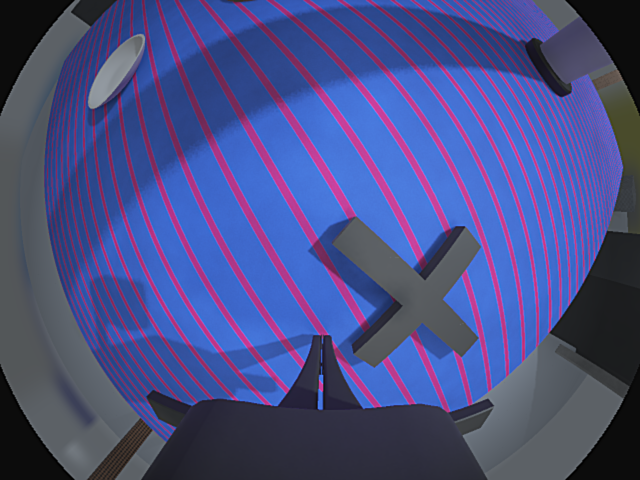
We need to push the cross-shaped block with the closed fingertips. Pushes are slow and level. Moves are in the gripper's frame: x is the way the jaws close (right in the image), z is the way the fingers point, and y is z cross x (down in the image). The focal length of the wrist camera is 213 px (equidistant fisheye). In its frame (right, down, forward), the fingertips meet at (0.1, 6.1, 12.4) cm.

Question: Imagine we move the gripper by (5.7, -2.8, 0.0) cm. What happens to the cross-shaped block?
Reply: It slides along with almost no turn.
